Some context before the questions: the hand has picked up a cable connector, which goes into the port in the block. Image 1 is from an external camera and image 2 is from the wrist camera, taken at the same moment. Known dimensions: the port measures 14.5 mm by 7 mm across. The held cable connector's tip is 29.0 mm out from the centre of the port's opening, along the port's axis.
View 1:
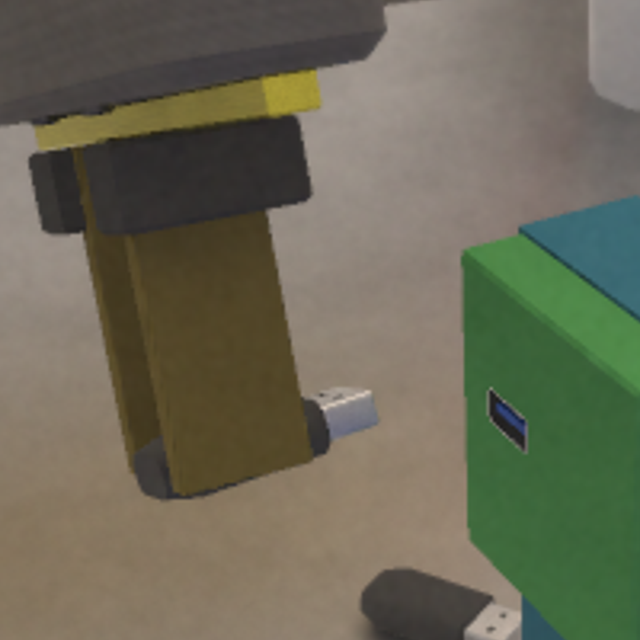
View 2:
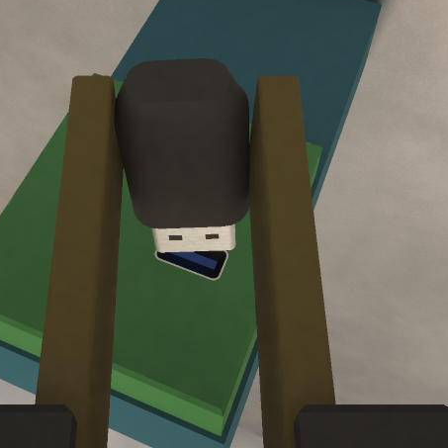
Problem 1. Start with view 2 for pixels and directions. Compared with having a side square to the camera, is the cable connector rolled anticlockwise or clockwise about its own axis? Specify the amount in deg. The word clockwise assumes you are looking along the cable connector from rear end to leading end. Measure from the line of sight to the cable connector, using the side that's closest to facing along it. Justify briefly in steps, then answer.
Across its leading end, its midline runs from (155, 236) to (235, 233)
Square to the camera, that would run from (156, 239) to (234, 230)
So it's rolled about 5° clockwise
=> 5 deg clockwise

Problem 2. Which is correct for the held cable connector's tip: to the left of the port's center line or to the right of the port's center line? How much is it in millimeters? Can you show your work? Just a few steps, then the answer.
Leading end at (195, 235), port at (191, 254)
Gap along the axis ≈ 29.0 mm
Pushed straight in, it lands at (193, 303)
Its miss has a component of 3.3 px to the right
Scale that way ≈ 4.69 px/mm
Offset = 3.3 / 4.69 = 0.7 mm
=> 0.7 mm right

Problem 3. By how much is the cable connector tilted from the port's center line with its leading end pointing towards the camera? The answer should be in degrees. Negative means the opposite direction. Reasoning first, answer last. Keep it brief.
Leading end at (195, 235)
30 mm back along its center line: (183, 132)
If it were straight, that would be at (197, 135)
The difference has a component of 3.1 px further from the camera
At about 5.43 px/mm, that's 3.1 / 5.43 = 0.6 mm
Its rear end leans asin(0.6 / 30) = 1° that way, so its leading end points nearer to the camera
=> 1

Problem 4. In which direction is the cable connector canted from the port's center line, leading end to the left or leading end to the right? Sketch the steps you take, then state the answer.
Leading end at (195, 235)
30 mm back along its center line: (183, 132)
If it were straight, that would be at (197, 135)
The difference has a component of 14.5 px to the left
At about 6.75 px/mm, that's 14.5 / 6.75 = 2.1 mm
Its rear end leans asin(2.1 / 30) = 4° that way, so its leading end points to the right
=> Right

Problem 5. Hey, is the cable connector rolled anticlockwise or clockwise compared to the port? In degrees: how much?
23 deg anticlockwise

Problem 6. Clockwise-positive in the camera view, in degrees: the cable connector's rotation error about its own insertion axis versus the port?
-23°

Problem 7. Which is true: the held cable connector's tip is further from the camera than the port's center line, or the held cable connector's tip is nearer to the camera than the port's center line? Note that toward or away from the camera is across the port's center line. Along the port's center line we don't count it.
Nearer

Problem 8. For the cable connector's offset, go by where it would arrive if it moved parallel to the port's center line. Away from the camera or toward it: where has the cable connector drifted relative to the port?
Toward it

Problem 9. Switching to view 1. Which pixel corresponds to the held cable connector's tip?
(358, 405)

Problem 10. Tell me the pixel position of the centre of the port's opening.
(508, 420)

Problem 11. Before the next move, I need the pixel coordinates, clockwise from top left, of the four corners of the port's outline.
(489, 388), (527, 422), (527, 453), (489, 419)

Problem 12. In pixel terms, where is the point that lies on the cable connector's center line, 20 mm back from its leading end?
(261, 438)

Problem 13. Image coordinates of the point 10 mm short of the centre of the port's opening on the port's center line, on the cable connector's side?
(462, 435)

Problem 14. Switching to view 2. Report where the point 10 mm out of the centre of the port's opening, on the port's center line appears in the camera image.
(191, 232)

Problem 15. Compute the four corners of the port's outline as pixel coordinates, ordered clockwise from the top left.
(167, 230), (228, 252), (216, 280), (154, 256)

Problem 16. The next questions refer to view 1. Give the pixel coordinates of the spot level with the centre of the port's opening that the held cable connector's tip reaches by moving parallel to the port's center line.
(495, 364)

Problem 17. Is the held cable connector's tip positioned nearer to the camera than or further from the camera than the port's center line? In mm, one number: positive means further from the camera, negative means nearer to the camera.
-1.9

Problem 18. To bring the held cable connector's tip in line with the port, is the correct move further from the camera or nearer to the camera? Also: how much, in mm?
1.9 mm further

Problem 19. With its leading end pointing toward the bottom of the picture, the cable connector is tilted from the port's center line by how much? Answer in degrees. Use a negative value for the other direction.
-2

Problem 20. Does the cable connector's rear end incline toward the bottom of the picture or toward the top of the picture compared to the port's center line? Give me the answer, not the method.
Down

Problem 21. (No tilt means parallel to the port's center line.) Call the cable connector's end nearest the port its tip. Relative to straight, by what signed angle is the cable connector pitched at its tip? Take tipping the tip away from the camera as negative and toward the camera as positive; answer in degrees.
-4°

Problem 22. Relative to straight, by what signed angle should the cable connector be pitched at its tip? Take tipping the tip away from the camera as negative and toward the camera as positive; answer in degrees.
+4°
